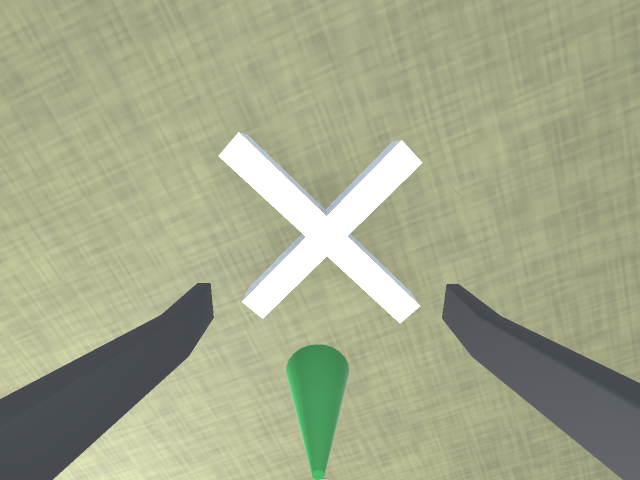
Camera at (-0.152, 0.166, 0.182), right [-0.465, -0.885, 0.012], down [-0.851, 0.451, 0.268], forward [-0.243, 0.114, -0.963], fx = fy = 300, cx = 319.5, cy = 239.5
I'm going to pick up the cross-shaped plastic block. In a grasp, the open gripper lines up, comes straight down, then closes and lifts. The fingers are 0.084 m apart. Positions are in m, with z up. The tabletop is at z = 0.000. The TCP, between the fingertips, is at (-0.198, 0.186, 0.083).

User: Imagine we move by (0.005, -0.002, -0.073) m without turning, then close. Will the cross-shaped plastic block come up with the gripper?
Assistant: Yes
